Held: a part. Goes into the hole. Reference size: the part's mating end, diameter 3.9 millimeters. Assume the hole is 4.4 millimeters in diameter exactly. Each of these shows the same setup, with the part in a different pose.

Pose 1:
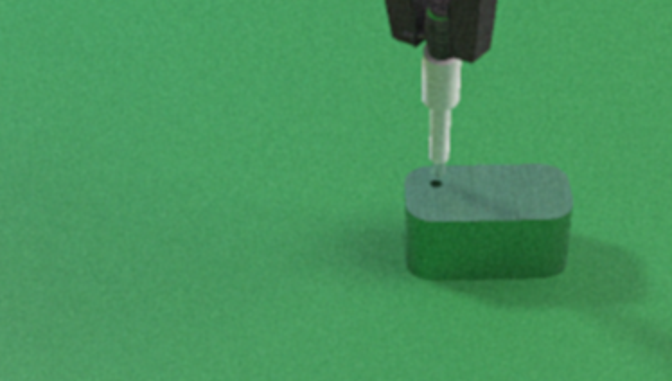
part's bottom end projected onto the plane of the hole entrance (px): (438, 182)
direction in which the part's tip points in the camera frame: [0.00, 0.51, 0.86]
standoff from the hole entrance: 3.4 mm

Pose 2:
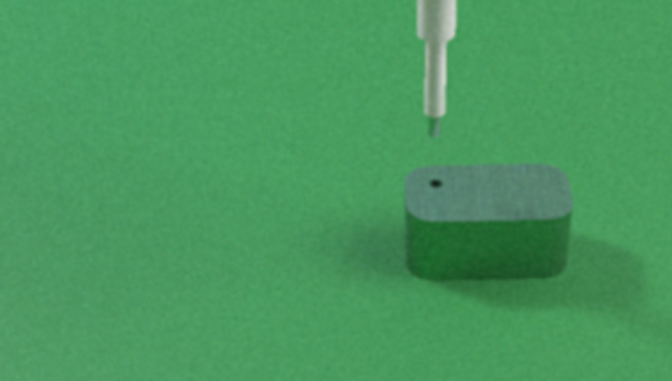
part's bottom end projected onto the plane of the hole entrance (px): (432, 186)
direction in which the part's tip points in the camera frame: [0.00, 0.72, 0.69]
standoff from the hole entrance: 19.7 mm

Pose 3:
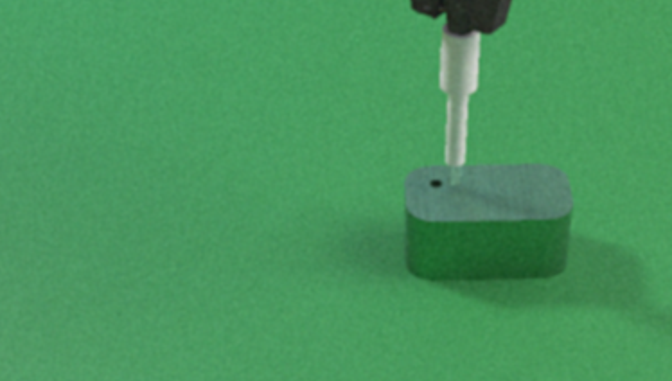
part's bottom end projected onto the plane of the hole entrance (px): (453, 187)
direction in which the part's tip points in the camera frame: [-0.02, 0.72, 0.70]
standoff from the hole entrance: 2.0 mm

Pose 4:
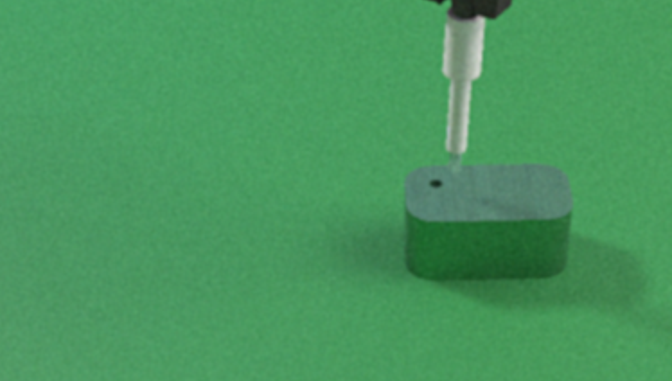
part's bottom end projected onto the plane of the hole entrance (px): (453, 191)
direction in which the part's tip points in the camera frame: [-0.04, 0.72, 0.69]
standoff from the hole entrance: 8.3 mm

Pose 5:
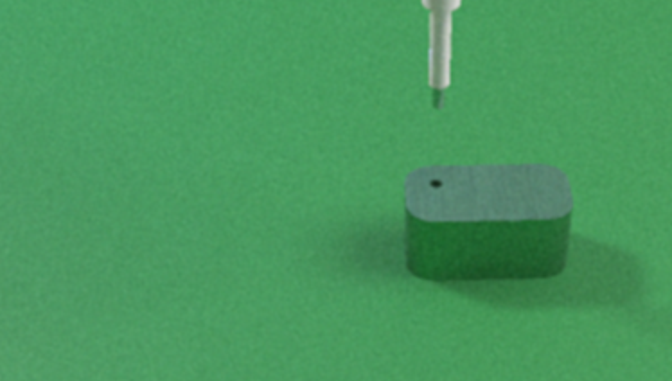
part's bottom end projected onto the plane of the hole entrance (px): (435, 183)
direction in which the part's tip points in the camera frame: [-0.01, 0.72, 0.70]
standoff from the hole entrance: 28.7 mm

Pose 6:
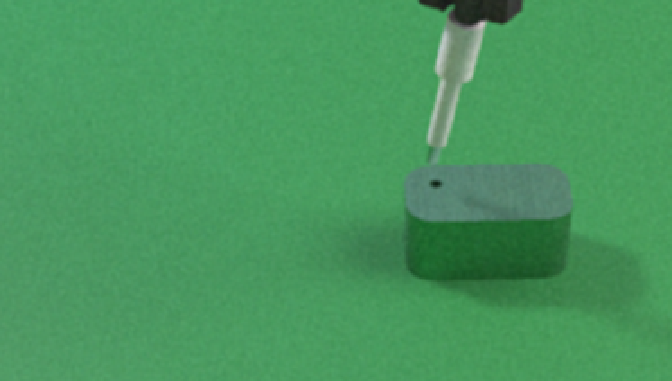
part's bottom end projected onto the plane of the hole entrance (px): (431, 188)
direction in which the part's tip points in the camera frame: [-0.17, 0.63, 0.76]
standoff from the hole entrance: 10.3 mm

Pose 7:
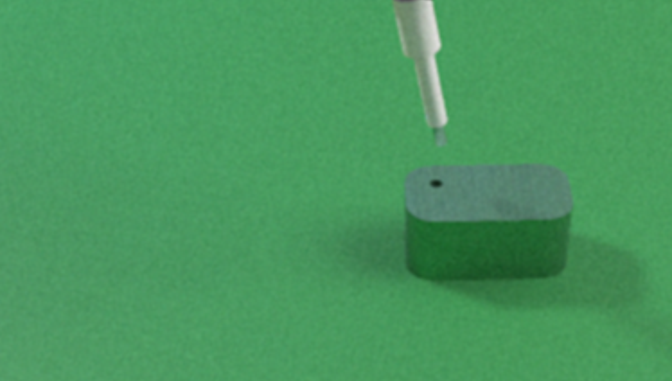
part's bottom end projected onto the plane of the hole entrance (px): (440, 183)
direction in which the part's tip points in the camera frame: [0.18, 0.67, 0.72]
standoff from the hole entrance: 15.5 mm

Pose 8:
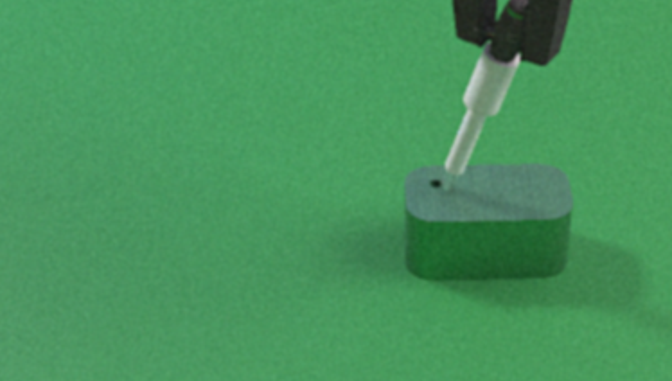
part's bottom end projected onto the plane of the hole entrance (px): (446, 188)
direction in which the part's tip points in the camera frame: [-0.28, 0.59, 0.75]
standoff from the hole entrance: 0.7 mm
